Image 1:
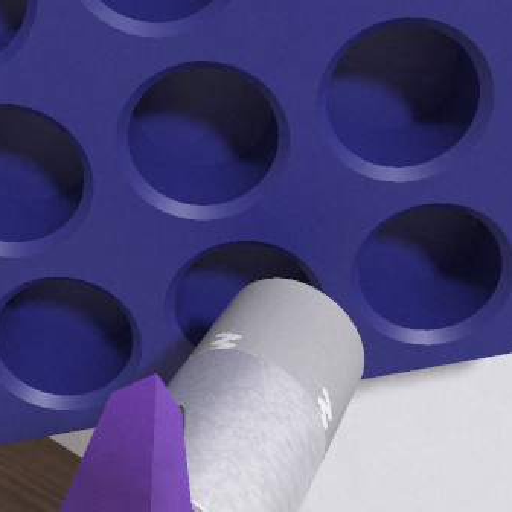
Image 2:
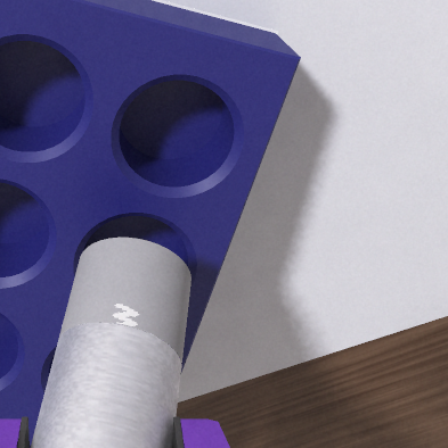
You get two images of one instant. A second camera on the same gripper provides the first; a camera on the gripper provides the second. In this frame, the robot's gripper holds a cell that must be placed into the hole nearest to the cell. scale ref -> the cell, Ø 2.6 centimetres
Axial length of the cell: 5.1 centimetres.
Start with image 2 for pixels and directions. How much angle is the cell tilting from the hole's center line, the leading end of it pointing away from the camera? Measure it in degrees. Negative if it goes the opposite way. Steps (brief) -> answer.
Leading end at x=134, y=271
30 mm back along its center line: x=111, y=397
If it were straight, that would be at x=141, y=360
The difference has a component of 45.1 px away from the camera
At about 4.16 px/mm, that's 45.1 / 4.16 = 10.8 mm
Its back end leans asin(10.8 / 30) = 21° that way, so its leading end points towards the camera
Answer: -21
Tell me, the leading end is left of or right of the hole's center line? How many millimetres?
0.2 mm left
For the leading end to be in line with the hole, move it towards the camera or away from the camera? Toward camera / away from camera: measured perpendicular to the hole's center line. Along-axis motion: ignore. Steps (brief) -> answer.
Image 2: leading end at x=134, y=271, hole at x=135, y=267
Image 1: leading end at x=293, y=342, hole at x=244, y=311
Let g be the gap along the axis, d the offset away from image 2's camera, and s the offset to the right in image 2
s ≈ -0.2 mm
In image 2 it looks 0.9 mm out along the axis: 0.54 g + 0.84 d = 0.9
In image 1 it looks 8.3 mm across the axis (right is positive): -0.88 d + 0.48 s = 8.3
Solving: g = 16.5 mm, d = -9.5 mm
Answer: away
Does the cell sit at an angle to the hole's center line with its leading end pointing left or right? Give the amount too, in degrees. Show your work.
Leading end at x=134, y=271
30 mm back along its center line: x=111, y=397
If it were straight, that would be at x=141, y=360
The difference has a component of 34.3 px left
At about 5.19 px/mm, that's 34.3 / 5.19 = 6.6 mm
Its back end leans asin(6.6 / 30) = 13° that way, so its leading end points right
Answer: 13° right
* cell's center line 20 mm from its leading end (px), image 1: x=249, y=414
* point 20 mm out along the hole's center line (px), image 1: x=248, y=379
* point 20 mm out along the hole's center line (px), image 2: x=139, y=315
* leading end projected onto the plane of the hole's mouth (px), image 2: x=131, y=234
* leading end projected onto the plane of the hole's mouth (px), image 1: x=286, y=288
